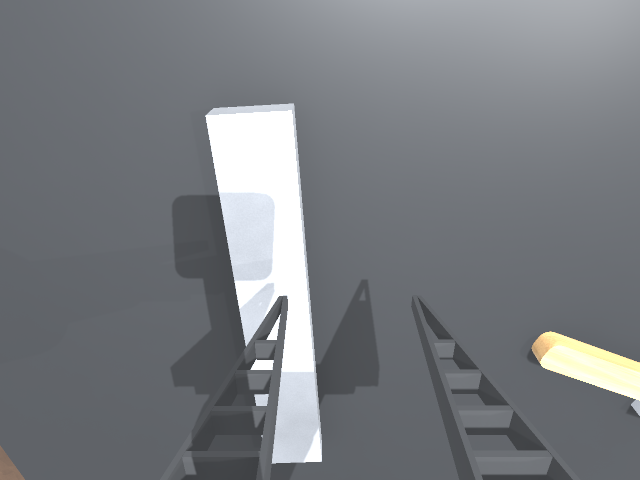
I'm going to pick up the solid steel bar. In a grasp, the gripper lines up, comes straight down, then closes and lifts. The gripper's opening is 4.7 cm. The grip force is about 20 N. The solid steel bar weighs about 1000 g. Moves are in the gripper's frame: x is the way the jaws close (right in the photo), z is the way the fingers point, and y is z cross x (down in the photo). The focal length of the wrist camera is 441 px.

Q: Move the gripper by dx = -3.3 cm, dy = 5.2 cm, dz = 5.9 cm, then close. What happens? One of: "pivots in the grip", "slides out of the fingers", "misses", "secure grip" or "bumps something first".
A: secure grip

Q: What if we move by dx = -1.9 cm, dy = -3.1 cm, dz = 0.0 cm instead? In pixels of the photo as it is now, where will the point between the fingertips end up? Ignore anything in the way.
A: (295, 228)

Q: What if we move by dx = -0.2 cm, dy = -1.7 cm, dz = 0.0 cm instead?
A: (345, 263)

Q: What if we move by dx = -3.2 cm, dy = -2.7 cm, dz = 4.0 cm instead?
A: (271, 195)

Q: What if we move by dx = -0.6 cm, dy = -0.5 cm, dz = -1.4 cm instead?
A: (335, 313)
